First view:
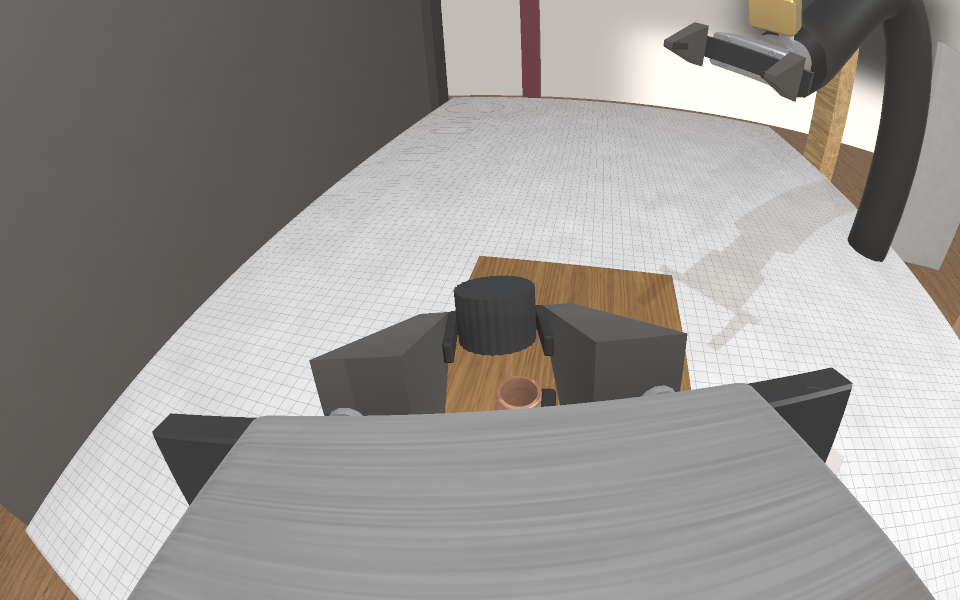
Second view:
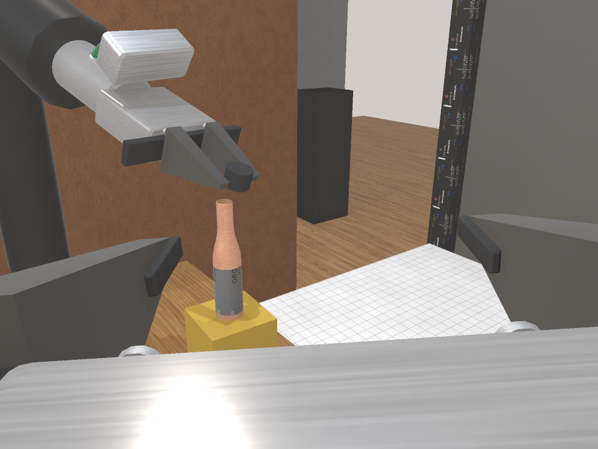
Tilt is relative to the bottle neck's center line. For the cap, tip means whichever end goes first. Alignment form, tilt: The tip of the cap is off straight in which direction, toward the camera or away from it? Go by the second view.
The tip is off straight by 13° away from the camera.

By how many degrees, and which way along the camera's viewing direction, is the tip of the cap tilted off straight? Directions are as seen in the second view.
13° away from the camera

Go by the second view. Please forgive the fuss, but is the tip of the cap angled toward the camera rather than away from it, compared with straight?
No

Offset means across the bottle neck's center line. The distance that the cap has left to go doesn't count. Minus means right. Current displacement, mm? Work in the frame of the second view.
-8 mm

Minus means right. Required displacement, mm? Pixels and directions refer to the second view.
8 mm

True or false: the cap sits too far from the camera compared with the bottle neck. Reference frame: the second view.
False

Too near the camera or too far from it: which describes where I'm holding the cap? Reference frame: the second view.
Too near the camera.

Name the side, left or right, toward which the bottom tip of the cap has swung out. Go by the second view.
left

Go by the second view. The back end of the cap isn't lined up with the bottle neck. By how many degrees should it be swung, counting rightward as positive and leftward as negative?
-14°
